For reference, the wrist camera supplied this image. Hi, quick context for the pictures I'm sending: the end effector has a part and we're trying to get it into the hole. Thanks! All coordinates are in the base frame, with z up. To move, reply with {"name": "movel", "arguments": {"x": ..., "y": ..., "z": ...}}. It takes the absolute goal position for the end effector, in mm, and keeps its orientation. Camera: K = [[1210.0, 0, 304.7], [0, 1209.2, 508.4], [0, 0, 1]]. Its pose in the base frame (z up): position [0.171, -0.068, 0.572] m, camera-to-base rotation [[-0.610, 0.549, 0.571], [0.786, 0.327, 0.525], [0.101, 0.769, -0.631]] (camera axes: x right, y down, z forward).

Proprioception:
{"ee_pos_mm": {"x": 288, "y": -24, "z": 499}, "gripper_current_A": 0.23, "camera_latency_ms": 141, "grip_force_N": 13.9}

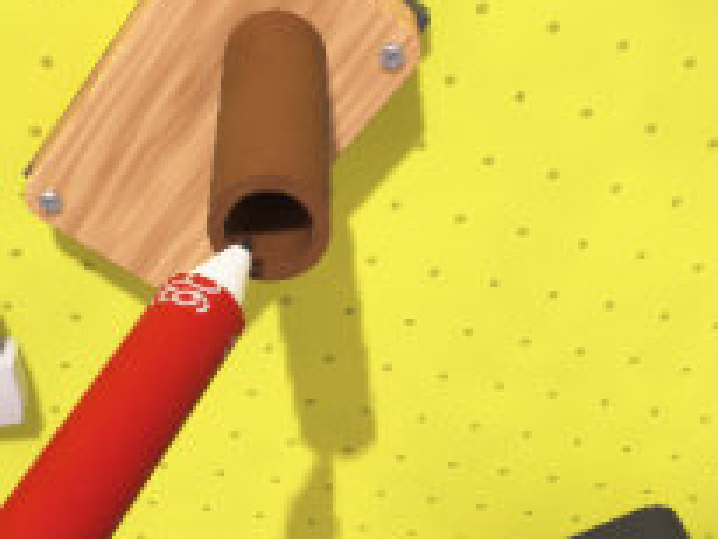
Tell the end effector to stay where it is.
{"name": "movel", "arguments": {"x": 288, "y": -24, "z": 499}}
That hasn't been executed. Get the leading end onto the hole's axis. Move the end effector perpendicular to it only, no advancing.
{"name": "movel", "arguments": {"x": 287, "y": -22, "z": 499}}
